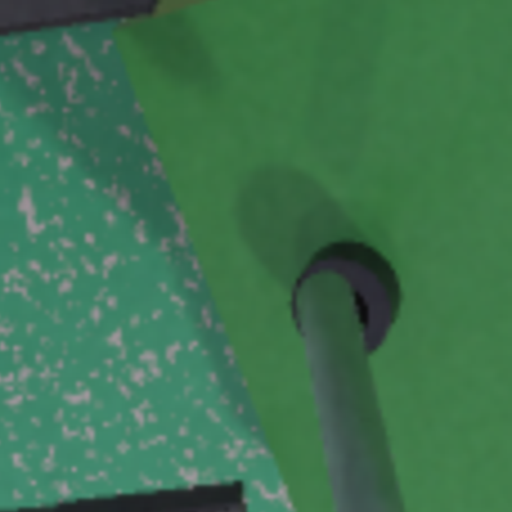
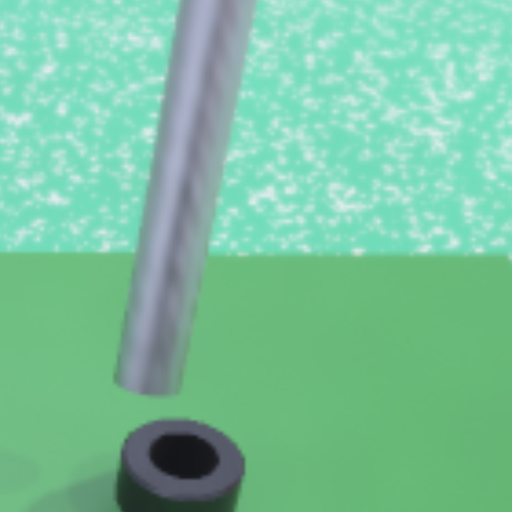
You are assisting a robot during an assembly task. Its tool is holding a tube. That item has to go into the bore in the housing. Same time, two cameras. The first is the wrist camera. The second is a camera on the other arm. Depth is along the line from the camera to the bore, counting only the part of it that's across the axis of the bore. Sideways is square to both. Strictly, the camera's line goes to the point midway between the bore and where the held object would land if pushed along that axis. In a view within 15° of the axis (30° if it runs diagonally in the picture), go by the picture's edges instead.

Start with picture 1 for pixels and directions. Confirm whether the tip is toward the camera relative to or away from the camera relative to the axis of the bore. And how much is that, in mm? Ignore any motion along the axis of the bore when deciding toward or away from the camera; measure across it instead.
toward, 4.2 mm

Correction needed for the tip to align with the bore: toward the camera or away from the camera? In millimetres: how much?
away, 4.2 mm

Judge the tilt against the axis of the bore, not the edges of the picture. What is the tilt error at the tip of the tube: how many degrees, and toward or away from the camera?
10° away from the camera

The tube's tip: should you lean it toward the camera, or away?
toward
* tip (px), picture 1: (325, 300)
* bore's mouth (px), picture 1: (340, 312)
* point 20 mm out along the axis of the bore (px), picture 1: (296, 390)
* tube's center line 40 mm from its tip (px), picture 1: (362, 475)
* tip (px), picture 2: (147, 384)
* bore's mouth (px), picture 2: (183, 455)
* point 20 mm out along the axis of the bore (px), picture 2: (218, 282)
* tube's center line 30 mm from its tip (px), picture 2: (208, 52)
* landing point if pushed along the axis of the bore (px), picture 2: (136, 444)
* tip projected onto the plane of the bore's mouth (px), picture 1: (341, 272)
